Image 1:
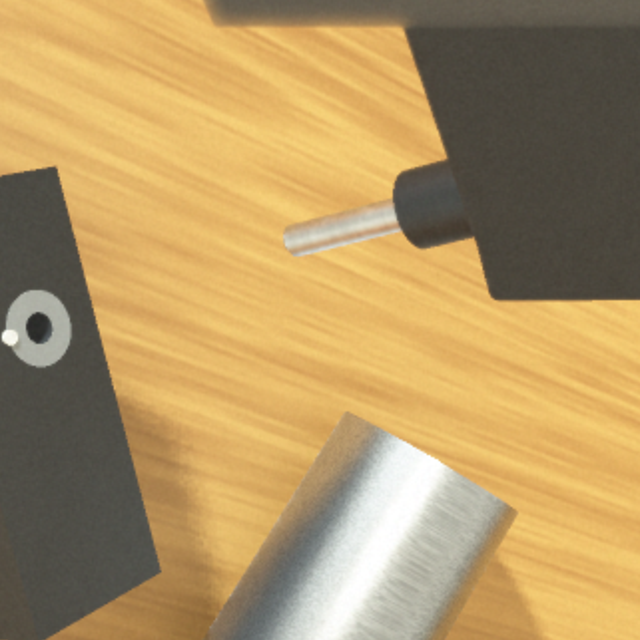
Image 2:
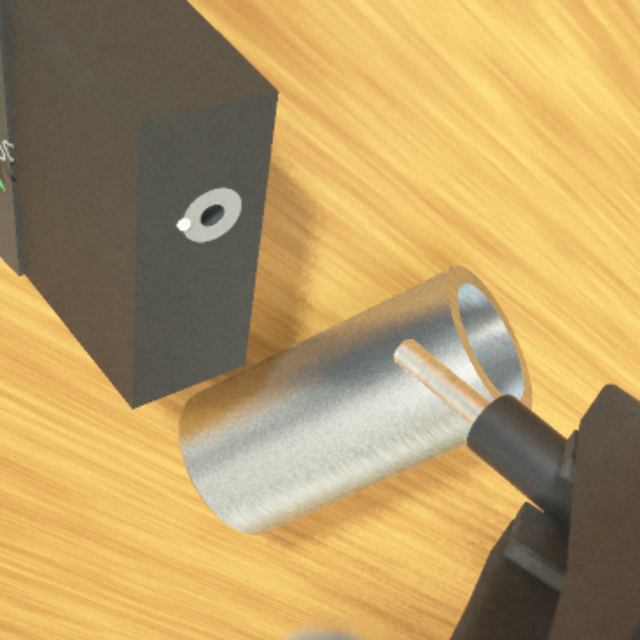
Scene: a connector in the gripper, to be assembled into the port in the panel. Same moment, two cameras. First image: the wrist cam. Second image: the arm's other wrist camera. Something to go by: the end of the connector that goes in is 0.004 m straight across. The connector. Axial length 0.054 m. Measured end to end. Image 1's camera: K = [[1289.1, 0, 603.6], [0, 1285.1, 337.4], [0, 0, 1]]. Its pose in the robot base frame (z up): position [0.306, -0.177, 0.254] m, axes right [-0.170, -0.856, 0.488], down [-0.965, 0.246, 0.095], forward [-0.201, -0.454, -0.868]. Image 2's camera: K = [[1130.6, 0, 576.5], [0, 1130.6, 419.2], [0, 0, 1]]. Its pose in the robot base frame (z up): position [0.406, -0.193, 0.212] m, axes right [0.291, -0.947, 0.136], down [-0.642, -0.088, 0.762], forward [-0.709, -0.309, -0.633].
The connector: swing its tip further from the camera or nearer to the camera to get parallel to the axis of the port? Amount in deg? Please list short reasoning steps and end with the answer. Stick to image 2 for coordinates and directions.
Tip at [401, 348]
30 mm back along its center line: [555, 475]
If it were straight, that would be at [540, 495]
The difference has a component of 2.9 px nearer to the camera
At about 2.38 px/mm, that's 2.9 / 2.38 = 1.2 mm
Its rear end leans asin(1.2 / 30) = 2° that way, so its tip points further from the camera
=> nearer, 2°

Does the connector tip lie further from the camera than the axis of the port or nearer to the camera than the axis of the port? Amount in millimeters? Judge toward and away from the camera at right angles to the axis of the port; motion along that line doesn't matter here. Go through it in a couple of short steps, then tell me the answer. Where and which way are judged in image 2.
Image 2: tip at [401, 348], port at [212, 215]
Image 1: tip at [290, 241], port at [39, 328]
Let g be the gap along the axis, d the offset away from image 2's camera, and s the offset to the right in image 2
s ≈ 7.2 mm
In image 2 it looks 29.8 mm out along the axis: 0.78 g + 0.63 d - 0.02 s = 29.8
In image 1 it looks -7.4 mm across the axis (down is positive): 0.7 d - 0.71 s = -7.4
Solving: g = 41.0 mm, d = -3.3 mm
=> nearer, 3.3 mm

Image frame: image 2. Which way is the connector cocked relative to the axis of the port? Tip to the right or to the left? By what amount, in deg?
left, 6°
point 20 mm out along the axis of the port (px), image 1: [150, 317]
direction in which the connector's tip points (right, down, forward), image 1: [-0.90, 0.17, 0.40]
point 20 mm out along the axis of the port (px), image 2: [286, 297]
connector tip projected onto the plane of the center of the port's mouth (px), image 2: [237, 174]
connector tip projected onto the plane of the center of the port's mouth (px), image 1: [49, 271]

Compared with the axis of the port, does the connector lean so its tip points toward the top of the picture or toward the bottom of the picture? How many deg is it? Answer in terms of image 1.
down, 6°

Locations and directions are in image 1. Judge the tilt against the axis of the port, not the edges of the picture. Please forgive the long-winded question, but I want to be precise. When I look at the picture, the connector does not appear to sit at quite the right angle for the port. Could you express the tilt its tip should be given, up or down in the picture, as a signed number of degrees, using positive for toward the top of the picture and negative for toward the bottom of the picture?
+6°
